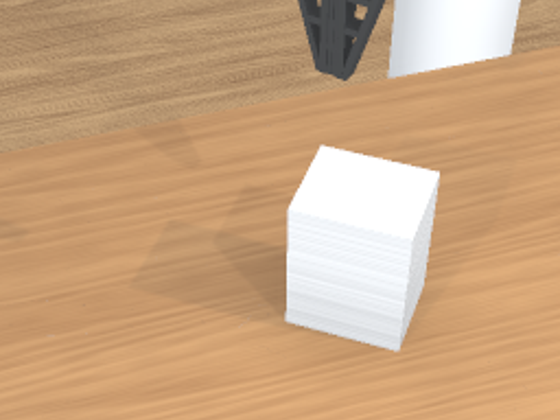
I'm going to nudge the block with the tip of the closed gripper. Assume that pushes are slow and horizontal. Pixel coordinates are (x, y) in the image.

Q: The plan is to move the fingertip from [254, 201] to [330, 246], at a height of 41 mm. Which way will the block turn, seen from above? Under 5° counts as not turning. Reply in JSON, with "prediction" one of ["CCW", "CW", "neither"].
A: {"prediction": "CCW"}

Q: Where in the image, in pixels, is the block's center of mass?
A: [360, 249]

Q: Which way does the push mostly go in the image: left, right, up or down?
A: right
